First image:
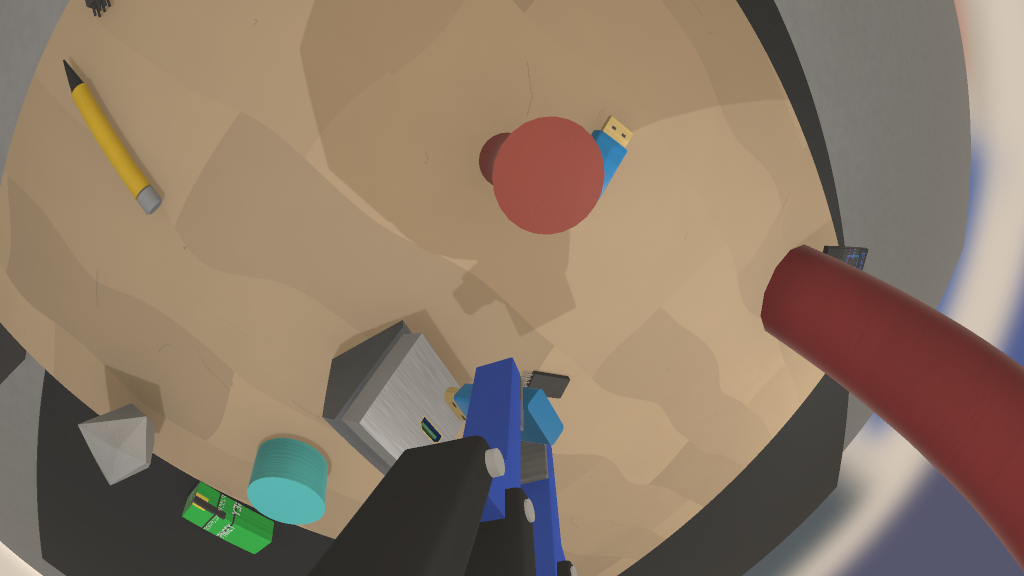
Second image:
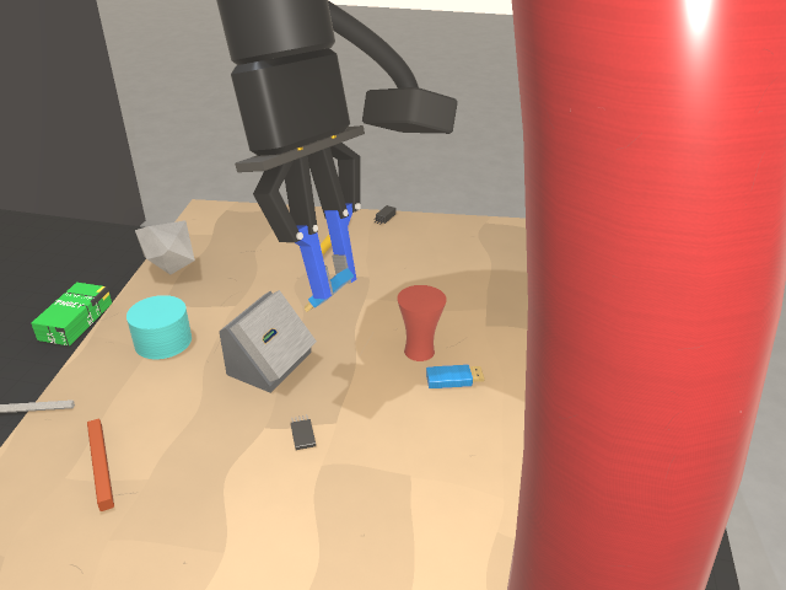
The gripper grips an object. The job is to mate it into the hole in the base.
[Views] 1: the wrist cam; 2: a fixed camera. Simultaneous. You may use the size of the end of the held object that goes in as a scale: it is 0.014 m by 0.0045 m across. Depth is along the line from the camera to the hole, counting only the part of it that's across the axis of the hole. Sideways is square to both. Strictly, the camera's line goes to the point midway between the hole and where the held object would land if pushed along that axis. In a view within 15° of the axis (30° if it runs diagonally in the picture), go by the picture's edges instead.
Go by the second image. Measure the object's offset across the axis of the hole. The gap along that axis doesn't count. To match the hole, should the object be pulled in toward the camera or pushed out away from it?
Pulled in
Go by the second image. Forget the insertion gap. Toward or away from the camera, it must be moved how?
Toward the camera
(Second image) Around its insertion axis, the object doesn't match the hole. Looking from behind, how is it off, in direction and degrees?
Clockwise by 7°
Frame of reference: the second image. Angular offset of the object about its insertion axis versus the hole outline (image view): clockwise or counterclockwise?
clockwise
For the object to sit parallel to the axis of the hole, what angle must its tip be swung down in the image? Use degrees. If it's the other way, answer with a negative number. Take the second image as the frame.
-11
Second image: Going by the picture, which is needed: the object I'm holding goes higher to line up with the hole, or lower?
lower
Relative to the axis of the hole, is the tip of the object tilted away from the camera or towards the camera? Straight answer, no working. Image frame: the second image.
Towards
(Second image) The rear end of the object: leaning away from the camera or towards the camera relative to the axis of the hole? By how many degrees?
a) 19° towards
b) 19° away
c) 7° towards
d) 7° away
d
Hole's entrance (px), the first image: [430, 431]
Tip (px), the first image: [455, 405]
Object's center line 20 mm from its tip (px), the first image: [494, 411]
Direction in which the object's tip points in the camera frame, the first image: [-0.71, 0.15, 0.68]
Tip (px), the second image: [309, 306]
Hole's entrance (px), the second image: [269, 335]
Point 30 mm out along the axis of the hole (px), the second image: [294, 323]
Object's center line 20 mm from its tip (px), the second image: [326, 291]
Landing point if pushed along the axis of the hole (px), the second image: [286, 318]
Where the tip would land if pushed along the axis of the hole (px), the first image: [400, 400]
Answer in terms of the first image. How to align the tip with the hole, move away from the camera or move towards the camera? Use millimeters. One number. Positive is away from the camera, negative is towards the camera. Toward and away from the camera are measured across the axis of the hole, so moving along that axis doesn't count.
19.3
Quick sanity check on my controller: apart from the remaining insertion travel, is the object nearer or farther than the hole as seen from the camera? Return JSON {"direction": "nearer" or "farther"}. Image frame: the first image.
{"direction": "nearer"}
